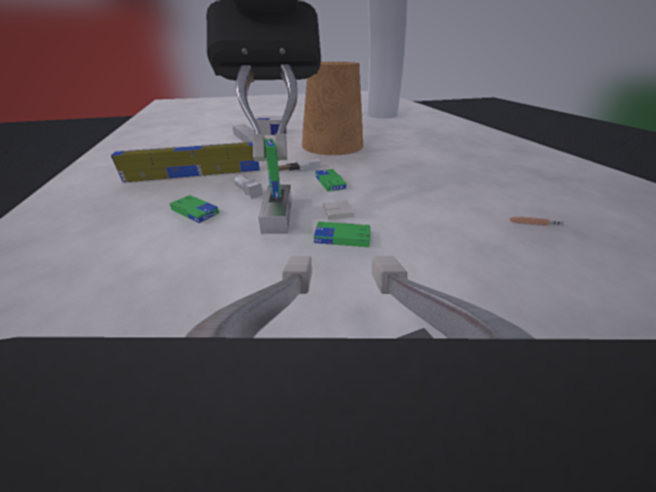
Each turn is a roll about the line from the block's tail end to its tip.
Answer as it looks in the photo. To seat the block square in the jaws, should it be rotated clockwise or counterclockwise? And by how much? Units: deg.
clockwise, 10°
